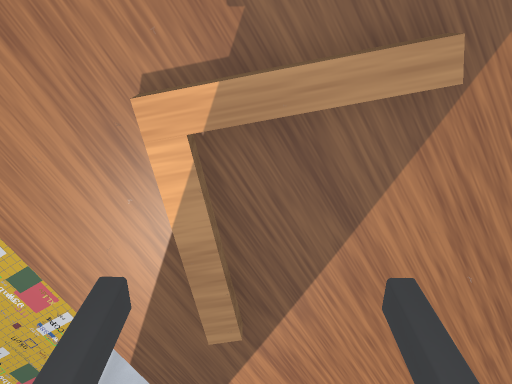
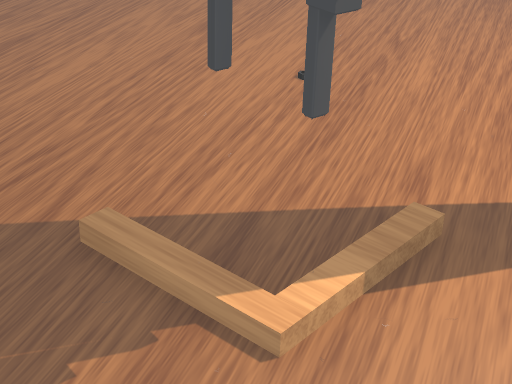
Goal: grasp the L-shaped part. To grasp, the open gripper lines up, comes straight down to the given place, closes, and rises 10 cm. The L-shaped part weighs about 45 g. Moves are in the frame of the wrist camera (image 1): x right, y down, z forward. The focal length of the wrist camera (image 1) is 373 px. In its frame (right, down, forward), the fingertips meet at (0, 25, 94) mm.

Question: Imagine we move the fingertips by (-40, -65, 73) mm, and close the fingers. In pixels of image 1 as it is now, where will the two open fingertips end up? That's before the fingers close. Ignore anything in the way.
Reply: (96, 102) and (237, 102)

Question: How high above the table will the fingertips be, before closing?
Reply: 11 mm

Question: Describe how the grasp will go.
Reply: A finger hits the L-shaped part on the way in.

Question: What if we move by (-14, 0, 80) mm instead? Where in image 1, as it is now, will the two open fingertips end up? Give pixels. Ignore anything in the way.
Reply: (159, 244) and (294, 245)

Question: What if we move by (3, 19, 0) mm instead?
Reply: (143, 363) and (394, 364)

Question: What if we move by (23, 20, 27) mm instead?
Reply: (229, 328) and (424, 329)

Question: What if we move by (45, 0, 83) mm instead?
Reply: (285, 243) and (418, 244)

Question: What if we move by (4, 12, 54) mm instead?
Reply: (186, 282) and (345, 283)

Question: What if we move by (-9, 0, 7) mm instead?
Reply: (107, 283) and (341, 284)

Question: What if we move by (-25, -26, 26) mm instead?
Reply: (79, 186) and (275, 187)
